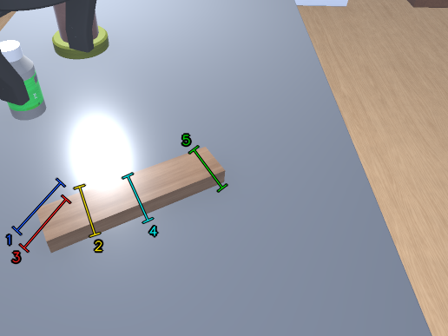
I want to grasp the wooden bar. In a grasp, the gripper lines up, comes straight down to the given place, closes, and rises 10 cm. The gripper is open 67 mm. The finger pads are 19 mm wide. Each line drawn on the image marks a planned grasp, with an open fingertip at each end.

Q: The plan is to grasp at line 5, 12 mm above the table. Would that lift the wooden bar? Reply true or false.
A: true
